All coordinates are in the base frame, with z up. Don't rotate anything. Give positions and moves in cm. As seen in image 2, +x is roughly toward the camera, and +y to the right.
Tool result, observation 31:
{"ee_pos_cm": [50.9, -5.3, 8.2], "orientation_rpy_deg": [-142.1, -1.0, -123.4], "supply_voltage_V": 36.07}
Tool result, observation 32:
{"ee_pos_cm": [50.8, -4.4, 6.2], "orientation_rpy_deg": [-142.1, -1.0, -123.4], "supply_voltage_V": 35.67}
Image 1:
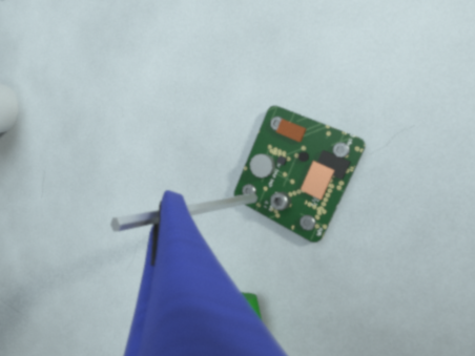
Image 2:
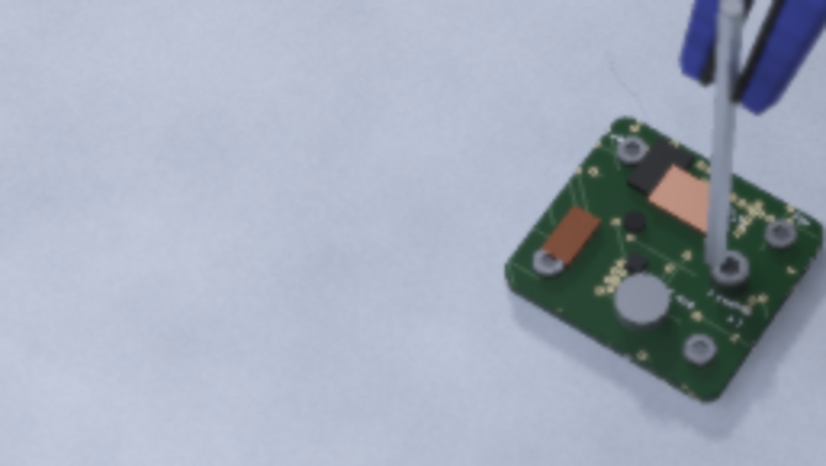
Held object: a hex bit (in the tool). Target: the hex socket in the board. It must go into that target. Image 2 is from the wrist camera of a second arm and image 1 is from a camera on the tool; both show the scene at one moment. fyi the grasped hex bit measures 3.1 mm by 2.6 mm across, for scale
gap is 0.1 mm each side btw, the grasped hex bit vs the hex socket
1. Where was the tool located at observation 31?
[50.9, -5.3, 8.2]
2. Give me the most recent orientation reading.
[-142.1, -1.0, -123.4]
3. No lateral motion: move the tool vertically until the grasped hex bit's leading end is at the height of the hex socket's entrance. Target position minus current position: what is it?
[0.0, 0.0, -1.0]
